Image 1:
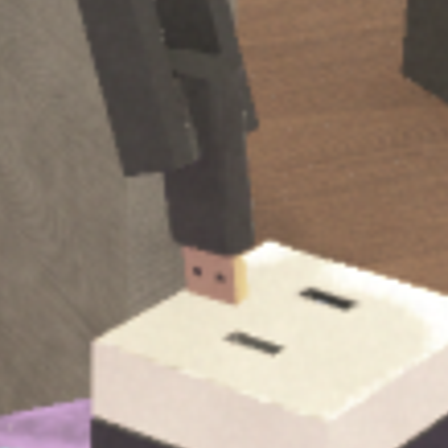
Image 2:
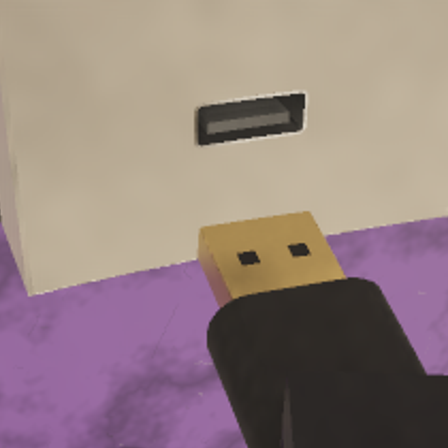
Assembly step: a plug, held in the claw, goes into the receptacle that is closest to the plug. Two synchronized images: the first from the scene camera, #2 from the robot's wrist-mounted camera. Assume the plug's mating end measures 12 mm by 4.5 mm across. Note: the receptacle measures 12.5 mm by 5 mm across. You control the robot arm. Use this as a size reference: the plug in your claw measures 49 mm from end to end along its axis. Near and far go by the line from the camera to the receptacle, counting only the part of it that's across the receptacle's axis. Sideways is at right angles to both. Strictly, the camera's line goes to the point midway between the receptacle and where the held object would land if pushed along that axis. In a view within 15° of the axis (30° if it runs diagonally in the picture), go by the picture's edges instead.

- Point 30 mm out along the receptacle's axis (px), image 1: (259, 203)
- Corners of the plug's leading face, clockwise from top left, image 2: (198, 225), (310, 209), (304, 240), (196, 257)

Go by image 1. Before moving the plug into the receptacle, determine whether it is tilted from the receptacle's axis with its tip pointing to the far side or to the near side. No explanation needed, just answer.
Far side
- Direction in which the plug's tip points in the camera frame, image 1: [0.12, 0.76, 0.64]
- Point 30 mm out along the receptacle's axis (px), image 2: (377, 270)
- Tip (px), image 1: (218, 294)
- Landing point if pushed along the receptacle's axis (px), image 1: (216, 349)

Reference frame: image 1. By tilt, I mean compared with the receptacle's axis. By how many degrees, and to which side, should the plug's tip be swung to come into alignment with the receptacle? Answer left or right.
7 degrees, left

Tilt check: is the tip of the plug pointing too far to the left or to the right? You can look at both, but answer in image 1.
right
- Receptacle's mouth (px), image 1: (254, 343)
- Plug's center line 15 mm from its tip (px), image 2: (304, 337)
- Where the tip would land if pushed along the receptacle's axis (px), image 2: (213, 177)
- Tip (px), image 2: (253, 232)

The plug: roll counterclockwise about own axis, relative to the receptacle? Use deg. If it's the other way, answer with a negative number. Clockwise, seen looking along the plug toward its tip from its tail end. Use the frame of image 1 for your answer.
0
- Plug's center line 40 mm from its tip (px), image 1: (198, 109)
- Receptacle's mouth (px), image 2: (251, 118)

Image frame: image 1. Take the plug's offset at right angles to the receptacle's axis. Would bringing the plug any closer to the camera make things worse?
Yes

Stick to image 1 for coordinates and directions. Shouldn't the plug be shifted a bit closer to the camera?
No
